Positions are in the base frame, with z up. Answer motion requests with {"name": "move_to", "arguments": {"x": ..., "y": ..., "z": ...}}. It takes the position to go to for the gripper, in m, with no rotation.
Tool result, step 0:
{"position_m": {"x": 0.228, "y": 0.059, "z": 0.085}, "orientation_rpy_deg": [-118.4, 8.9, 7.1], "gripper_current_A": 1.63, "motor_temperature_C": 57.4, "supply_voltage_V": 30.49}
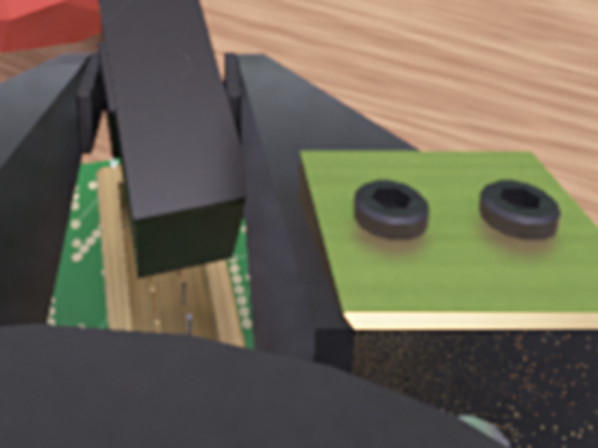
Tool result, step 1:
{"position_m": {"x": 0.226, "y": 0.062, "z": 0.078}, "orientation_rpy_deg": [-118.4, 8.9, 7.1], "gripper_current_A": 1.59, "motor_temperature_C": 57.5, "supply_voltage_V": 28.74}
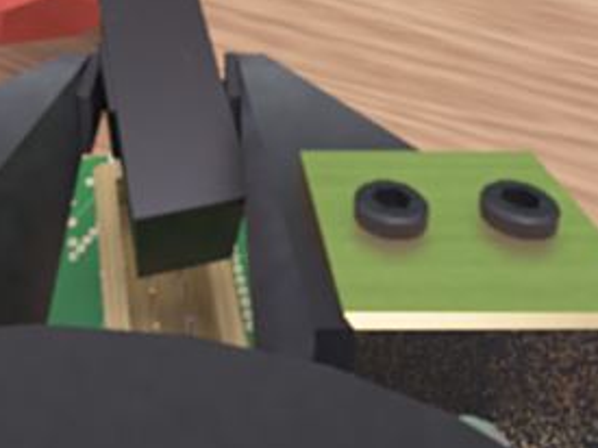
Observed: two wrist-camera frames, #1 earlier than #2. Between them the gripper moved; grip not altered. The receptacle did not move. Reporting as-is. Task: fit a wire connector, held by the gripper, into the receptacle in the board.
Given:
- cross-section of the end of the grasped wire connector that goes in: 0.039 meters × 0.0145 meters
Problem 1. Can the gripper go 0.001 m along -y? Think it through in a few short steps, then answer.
Now at {"x": 0.226, "y": 0.062, "z": 0.078}
Move by {"x": 0.000, "y": -0.001, "z": 0.000}
x: 0.226 + 0.000 = 0.226
y: 0.062 - 0.001 = 0.061
z: 0.078 + 0.000 = 0.078
Answer: {"name": "move_to", "arguments": {"x": 0.226, "y": 0.061, "z": 0.078}}
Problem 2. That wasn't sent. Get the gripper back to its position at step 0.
{"name": "move_to", "arguments": {"x": 0.228, "y": 0.059, "z": 0.085}}
